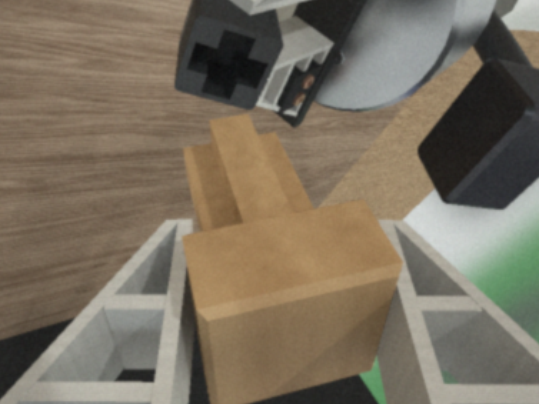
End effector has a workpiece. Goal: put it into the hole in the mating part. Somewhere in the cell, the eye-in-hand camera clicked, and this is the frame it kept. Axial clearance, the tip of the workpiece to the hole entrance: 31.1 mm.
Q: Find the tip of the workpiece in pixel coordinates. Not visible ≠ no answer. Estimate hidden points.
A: (230, 154)

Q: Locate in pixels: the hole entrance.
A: (227, 66)

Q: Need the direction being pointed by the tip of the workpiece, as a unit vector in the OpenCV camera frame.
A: [-0.24, -0.61, 0.76]

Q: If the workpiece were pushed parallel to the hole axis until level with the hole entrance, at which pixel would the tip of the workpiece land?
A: (227, 66)

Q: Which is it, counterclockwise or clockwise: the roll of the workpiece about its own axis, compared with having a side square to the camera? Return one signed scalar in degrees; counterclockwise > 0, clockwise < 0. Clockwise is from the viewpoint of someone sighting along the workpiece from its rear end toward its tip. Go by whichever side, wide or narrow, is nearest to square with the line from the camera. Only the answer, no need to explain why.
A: -13

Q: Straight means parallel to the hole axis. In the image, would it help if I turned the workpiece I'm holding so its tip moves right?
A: Yes

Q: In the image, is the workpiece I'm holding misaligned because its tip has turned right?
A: No

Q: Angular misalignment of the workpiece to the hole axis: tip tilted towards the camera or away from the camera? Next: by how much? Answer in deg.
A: 3° away

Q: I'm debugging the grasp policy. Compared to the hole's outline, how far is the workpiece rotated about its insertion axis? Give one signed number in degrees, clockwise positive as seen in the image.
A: -21°
